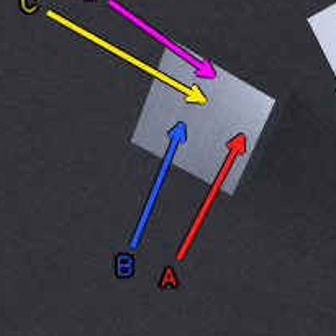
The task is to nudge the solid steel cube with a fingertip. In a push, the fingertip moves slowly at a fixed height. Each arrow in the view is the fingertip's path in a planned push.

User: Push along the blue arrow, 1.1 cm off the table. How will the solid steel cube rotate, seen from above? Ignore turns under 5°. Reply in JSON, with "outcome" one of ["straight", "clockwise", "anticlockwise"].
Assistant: {"outcome": "clockwise"}

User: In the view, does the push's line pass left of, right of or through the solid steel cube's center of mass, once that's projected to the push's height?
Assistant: Left of it

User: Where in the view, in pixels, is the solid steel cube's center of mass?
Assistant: (216, 113)
